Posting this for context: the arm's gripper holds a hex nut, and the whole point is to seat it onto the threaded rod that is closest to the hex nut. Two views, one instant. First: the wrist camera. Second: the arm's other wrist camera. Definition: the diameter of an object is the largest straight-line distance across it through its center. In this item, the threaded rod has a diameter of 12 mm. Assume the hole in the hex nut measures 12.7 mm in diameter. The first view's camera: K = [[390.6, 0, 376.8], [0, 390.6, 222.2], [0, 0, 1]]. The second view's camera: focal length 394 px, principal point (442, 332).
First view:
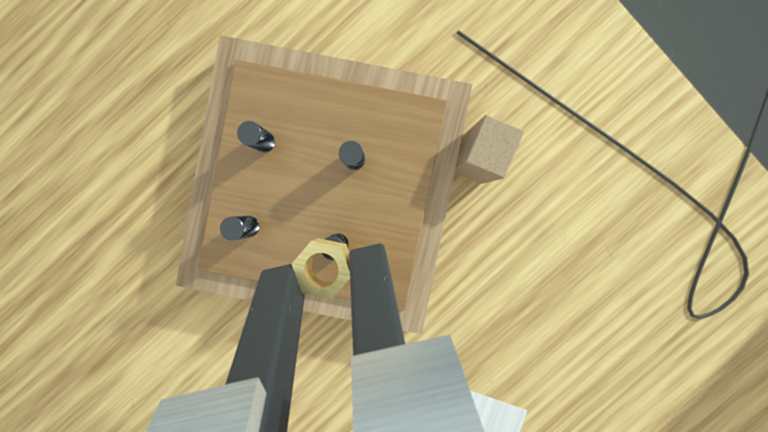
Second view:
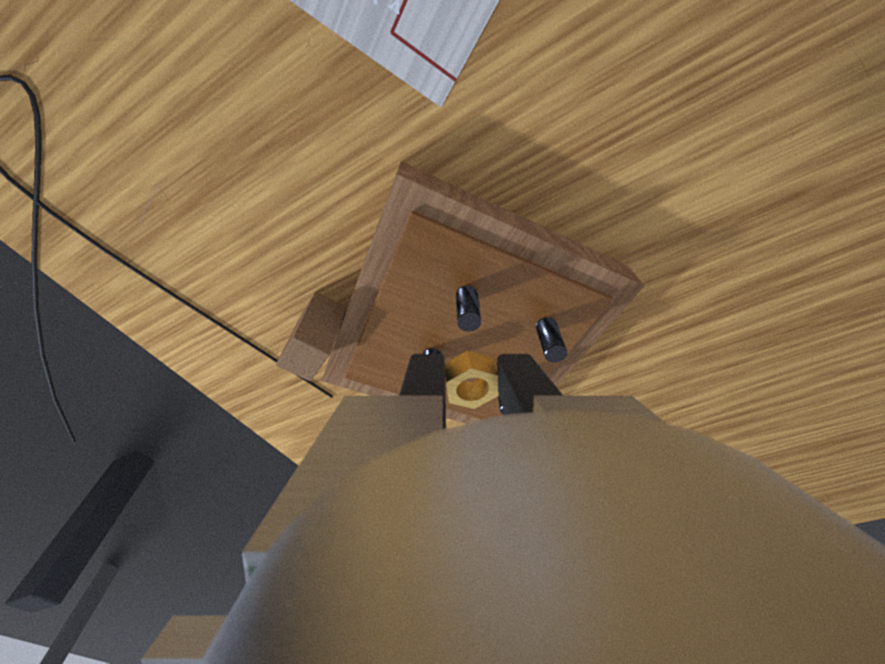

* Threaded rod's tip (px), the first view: (332, 248)
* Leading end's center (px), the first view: (327, 265)
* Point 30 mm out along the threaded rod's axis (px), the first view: (322, 256)
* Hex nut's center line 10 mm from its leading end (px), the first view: (321, 270)
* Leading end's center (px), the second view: (468, 371)
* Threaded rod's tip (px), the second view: (469, 322)
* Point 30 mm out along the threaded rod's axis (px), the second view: (473, 365)
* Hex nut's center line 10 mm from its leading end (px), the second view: (472, 389)
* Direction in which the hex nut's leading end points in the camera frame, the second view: [-0.10, -0.61, 0.79]
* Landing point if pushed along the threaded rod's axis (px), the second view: (464, 316)
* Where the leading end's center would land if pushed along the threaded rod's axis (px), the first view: (338, 254)
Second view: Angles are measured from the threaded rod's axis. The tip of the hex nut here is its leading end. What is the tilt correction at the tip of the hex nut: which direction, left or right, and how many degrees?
Right, 5°
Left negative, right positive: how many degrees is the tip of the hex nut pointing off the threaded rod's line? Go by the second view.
-5°
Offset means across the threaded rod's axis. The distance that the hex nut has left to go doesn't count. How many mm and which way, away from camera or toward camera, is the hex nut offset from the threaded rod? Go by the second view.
4 mm toward the camera.
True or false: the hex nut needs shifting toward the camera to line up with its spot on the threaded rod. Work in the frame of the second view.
False
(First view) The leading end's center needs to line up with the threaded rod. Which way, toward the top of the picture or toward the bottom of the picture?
Up
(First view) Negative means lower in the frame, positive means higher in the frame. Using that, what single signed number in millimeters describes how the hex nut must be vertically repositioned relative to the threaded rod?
+3 mm
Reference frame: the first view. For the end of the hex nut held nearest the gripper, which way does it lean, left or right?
left
